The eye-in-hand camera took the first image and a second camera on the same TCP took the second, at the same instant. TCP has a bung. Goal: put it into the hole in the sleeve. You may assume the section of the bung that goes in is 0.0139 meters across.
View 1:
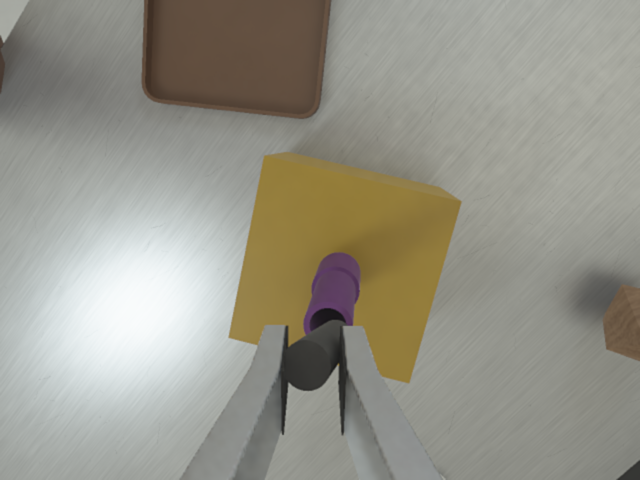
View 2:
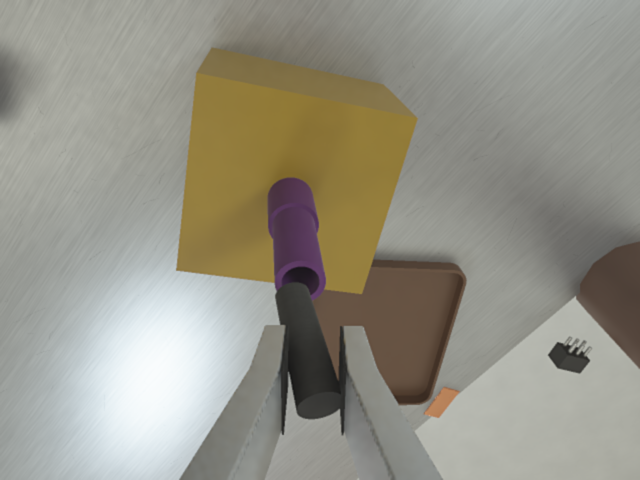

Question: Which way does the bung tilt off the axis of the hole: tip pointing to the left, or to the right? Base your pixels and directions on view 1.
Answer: Right
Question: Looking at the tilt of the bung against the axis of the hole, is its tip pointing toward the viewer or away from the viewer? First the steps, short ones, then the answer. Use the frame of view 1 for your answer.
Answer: Tip at (335, 336)
30 mm back along its center line: (318, 353)
If it were straight, that would be at (330, 373)
The difference has a component of 15.8 px toward the viewer
At about 2.89 px/mm, that's 15.8 / 2.89 = 5.5 mm
Its tail end leans asin(5.5 / 30) = 11° that way, so its tip points away from the viewer
Answer: Away
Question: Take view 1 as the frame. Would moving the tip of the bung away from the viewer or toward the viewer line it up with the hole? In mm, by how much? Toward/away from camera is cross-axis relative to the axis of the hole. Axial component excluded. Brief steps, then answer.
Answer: View 1: tip at (335, 336), hole at (327, 325)
View 2: tip at (291, 294), hole at (300, 282)
Let g be the gap along the axis, d the offset away from view 1's camera, and s the offset to the right in view 1
s ≈ 3.8 mm
In view 1 it looks 3.3 mm out along the axis: 0.38 g + 0.93 d - 0.02 s = 3.3
In view 2 it looks 3.9 mm out along the axis: 0.57 g - 0.8 d - 0.2 s = 3.9
Solving: g = 8.4 mm, d = 0.2 mm
Answer: 0.2 mm toward
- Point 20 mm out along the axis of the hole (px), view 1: (323, 346)
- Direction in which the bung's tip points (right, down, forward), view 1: [0.22, 0.02, 0.97]
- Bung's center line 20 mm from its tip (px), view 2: (303, 337)
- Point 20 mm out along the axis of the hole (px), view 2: (304, 315)
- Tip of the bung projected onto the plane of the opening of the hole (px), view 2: (290, 281)
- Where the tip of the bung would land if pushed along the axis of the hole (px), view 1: (337, 327)
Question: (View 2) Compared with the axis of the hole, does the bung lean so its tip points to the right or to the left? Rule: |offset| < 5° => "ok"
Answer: Left
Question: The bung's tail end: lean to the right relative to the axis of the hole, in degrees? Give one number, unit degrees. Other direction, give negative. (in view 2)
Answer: +7
